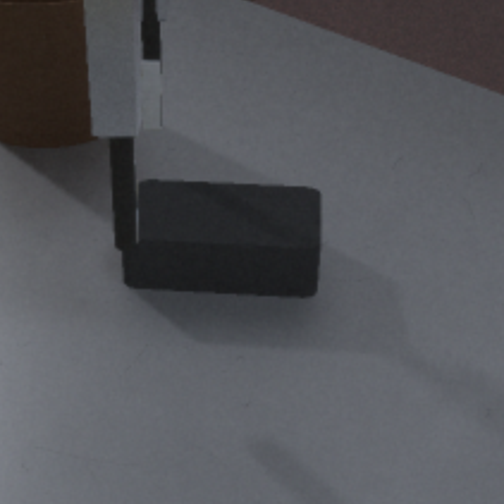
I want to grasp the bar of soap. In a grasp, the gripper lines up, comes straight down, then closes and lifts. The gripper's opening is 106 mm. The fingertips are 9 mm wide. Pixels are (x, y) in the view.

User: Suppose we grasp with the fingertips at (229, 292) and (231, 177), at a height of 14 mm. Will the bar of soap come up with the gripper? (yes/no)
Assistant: yes
